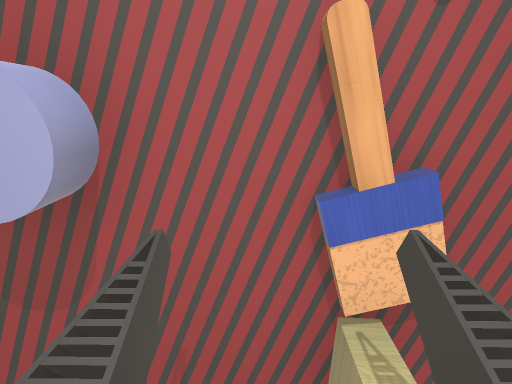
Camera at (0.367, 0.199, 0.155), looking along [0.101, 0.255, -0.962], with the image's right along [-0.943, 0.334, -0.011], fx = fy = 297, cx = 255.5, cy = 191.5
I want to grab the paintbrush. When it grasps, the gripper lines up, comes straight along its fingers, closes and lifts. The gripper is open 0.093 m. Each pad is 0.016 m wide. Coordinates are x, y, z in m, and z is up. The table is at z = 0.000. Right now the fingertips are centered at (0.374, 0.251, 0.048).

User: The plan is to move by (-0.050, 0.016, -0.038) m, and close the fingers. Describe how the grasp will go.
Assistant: It's held firmly, and lifts cleanly.

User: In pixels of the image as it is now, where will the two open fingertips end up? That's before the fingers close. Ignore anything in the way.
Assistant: (289, 207) and (470, 208)

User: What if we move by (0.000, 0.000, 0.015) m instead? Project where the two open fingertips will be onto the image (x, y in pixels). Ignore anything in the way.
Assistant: (154, 260) and (423, 261)

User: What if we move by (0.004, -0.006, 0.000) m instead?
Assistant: (151, 232) and (388, 233)
